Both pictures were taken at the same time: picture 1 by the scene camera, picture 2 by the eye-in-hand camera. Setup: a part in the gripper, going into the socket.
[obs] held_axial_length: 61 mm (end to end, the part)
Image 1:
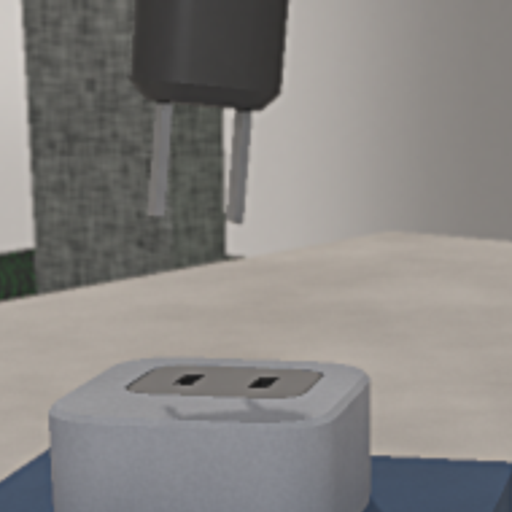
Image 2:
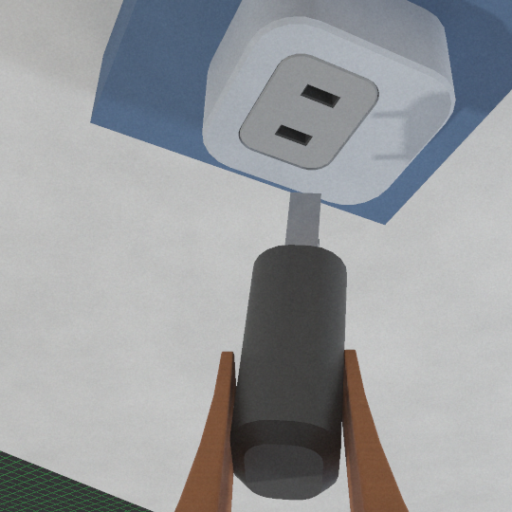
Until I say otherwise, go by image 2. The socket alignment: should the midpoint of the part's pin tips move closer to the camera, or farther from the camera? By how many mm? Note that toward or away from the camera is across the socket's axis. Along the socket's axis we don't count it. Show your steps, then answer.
Image 2: tip at (305, 217), socket at (306, 116)
Image 1: tip at (195, 220), socket at (225, 381)
Let g be the gap along the axis, d the offset away from image 2's camera, and s the offset to the right in image 2
s ≈ -0.5 mm
In image 2 it looks 20.6 mm out along the axis: 0.67 g + 0.74 d = 20.6
In image 1 it looks 25.3 mm out along the axis: 0.98 g - 0.05 d - 0.2 s = 25.3
Solving: g = 25.9 mm, d = 4.4 mm
Answer: 4.4 mm closer

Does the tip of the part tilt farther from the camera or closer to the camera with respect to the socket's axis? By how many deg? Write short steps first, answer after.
If it were straight, the part would be seen about 49° from end-on
It's seen about 42° from end-on
Its rear end leans 49 - 42 = 7° closer to the camera, so its tip points farther from the camera
Answer: 7° farther

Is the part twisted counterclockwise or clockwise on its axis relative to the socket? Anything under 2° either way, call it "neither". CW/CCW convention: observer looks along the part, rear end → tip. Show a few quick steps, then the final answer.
Across its tip, its midline runs from (290, 217) to (320, 218)
Matched to the socket, that would run from (292, 212) to (318, 223)
So it's rolled about 27° counterclockwise
Answer: counterclockwise
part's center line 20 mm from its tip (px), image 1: (205, 88)
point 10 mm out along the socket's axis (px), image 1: (224, 319)
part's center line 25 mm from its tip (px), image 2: (297, 306)
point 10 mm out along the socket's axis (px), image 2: (307, 148)
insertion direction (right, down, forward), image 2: [0.03, -0.85, 0.53]
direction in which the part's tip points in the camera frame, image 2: [0.10, -0.78, 0.62]
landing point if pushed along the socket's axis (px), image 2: (304, 130)
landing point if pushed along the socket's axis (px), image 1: (199, 382)

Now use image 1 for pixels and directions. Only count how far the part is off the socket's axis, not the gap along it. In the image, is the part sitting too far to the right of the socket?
No

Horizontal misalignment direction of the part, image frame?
left
